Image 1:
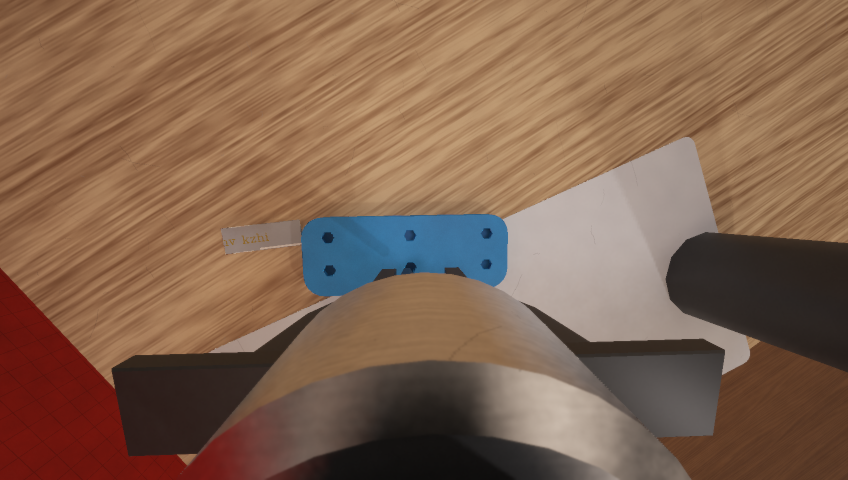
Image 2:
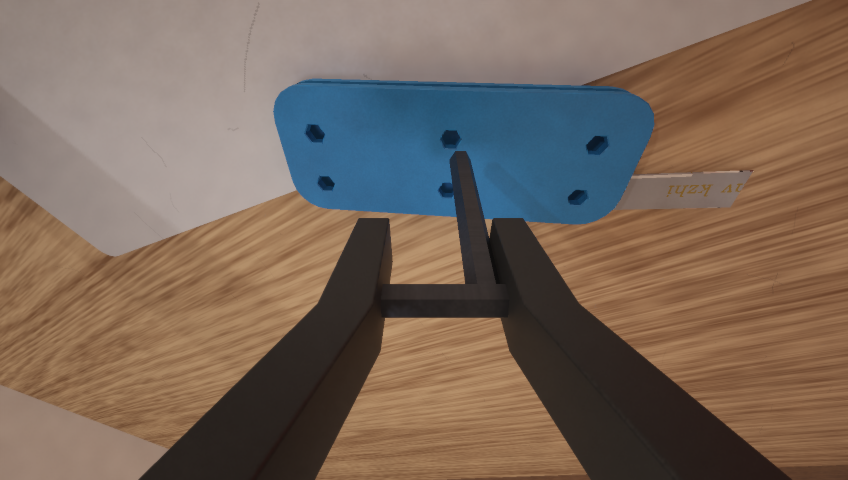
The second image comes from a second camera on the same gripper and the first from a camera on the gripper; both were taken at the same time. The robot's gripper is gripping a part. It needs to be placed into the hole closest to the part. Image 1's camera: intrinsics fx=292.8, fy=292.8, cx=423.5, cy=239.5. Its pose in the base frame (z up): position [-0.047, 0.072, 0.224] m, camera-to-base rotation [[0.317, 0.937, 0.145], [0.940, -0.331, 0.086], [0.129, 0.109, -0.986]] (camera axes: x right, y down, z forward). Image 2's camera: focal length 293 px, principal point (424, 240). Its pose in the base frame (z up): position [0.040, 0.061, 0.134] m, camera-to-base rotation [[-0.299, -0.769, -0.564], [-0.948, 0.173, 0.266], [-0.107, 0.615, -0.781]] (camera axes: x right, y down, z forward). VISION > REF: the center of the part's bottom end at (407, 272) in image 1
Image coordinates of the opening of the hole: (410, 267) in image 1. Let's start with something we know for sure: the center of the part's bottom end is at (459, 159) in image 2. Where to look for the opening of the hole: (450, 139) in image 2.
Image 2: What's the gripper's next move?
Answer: Tilt the part's tail end 6° left and 5° to the near side, pivoting on its tip. Move the part 4 mm left. Then slide it straight in.
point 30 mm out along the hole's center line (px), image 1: (414, 277)
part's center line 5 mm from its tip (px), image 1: (406, 273)
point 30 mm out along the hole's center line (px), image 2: (447, 171)
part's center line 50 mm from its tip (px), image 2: (478, 262)
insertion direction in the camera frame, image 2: [0.11, -0.61, 0.78]
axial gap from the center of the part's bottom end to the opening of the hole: 19 mm
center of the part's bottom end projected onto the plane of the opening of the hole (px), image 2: (460, 141)
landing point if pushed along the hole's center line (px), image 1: (405, 267)
